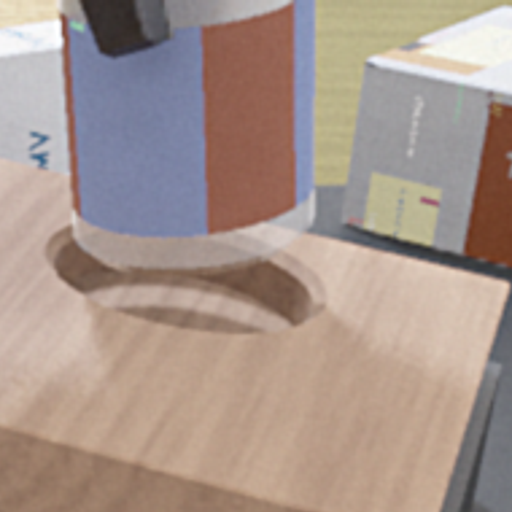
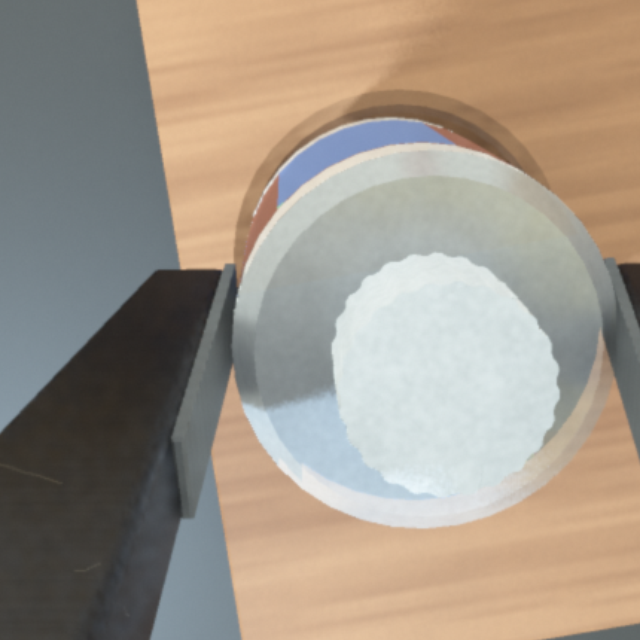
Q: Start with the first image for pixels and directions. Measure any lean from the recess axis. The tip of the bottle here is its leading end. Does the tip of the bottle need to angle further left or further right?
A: Further left
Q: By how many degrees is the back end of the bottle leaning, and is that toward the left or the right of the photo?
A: 14°, toward the left.
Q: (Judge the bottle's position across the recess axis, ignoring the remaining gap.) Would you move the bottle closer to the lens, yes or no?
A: Yes
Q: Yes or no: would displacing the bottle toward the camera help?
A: Yes
